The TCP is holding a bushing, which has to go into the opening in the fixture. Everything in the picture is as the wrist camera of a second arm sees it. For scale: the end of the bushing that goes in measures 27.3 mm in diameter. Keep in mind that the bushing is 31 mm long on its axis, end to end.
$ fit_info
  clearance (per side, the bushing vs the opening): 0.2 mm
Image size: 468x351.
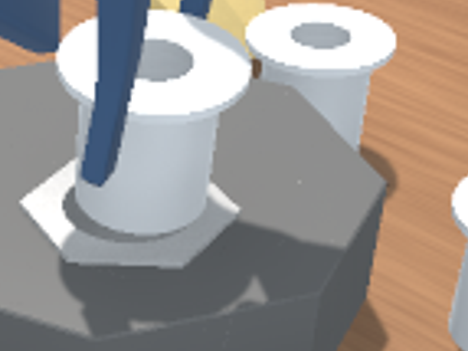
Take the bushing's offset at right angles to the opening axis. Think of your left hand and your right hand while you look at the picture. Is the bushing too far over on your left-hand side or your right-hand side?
It's too far over on the right-hand side.
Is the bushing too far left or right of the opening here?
right
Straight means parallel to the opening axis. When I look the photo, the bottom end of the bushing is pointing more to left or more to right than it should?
left
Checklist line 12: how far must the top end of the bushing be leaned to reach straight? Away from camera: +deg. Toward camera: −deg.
5.0°
